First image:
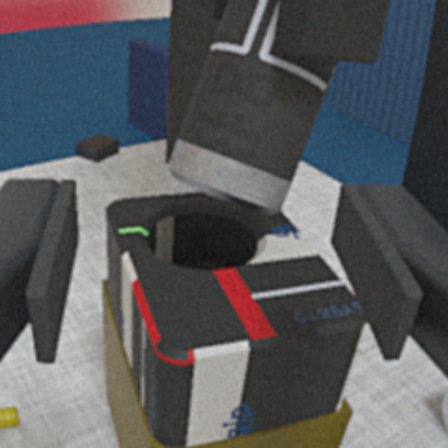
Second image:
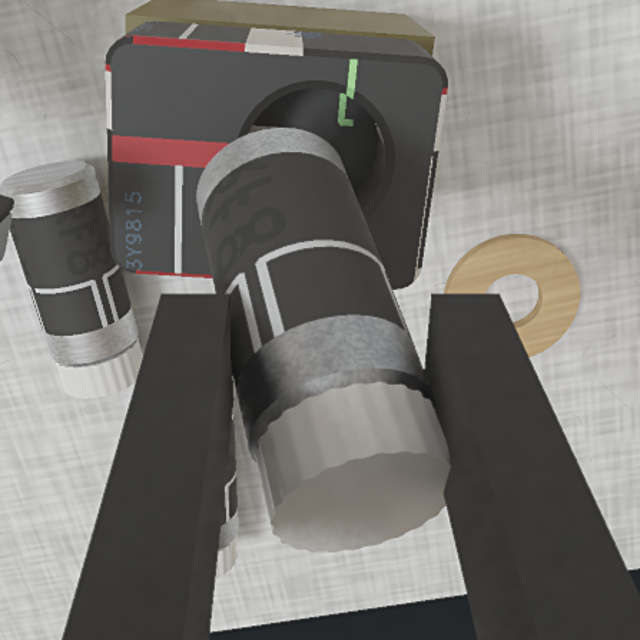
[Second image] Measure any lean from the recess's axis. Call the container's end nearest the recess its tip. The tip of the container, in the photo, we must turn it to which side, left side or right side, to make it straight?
right

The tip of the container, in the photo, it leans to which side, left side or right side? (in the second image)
left

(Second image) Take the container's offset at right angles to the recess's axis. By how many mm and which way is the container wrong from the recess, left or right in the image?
9.7 mm left

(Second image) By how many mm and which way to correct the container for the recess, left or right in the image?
9.7 mm right

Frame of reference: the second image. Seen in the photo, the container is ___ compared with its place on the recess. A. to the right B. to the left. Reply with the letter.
B

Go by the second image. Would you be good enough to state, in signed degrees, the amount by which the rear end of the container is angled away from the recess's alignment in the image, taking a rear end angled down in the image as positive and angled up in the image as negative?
+24°

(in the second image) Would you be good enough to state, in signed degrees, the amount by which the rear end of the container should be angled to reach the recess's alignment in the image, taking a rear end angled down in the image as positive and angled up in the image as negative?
-24°
